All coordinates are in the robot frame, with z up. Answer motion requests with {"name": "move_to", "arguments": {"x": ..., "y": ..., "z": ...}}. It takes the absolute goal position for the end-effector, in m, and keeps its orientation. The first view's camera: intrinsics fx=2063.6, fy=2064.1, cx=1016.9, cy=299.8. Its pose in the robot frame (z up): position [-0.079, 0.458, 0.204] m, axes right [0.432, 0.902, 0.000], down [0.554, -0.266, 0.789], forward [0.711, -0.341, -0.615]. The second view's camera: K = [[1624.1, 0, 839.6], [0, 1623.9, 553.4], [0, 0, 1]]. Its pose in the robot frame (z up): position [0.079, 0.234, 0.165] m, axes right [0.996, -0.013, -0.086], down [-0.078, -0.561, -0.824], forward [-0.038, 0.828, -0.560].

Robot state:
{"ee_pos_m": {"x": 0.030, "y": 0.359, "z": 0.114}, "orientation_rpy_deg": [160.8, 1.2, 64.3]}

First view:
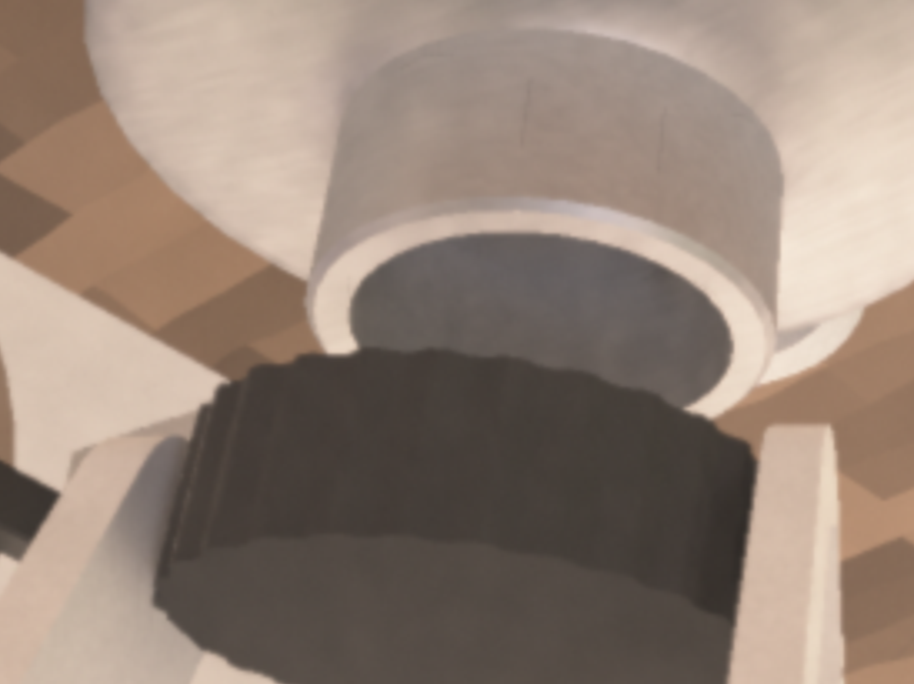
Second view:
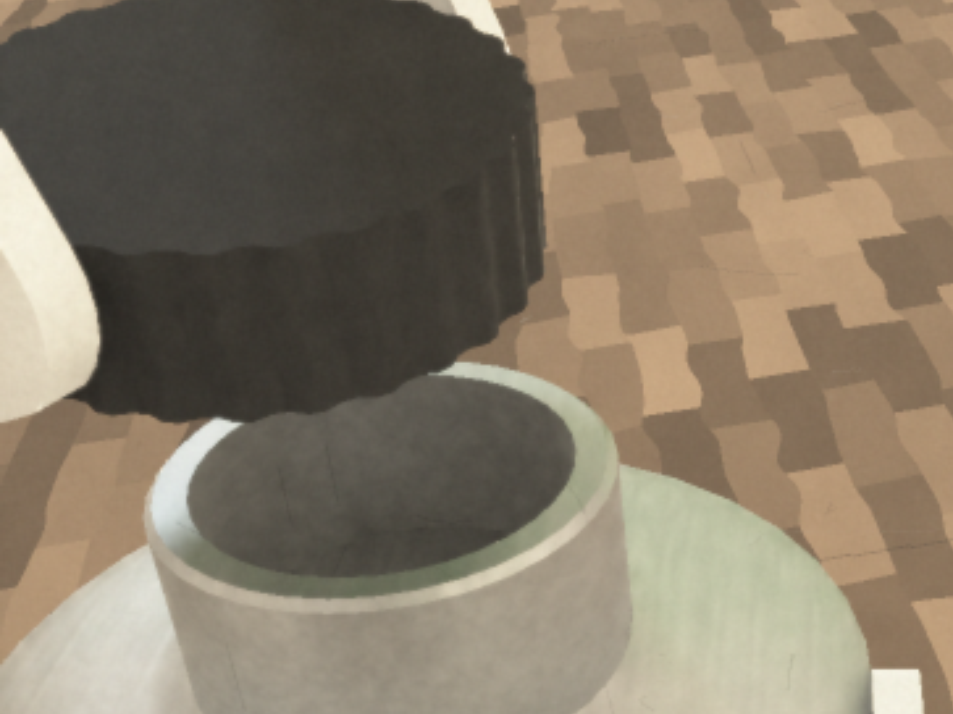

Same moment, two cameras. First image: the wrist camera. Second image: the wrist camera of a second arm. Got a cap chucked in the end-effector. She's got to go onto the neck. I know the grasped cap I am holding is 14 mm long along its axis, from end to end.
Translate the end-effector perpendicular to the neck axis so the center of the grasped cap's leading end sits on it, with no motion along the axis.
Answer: {"name": "move_to", "arguments": {"x": 0.038, "y": 0.355, "z": 0.113}}
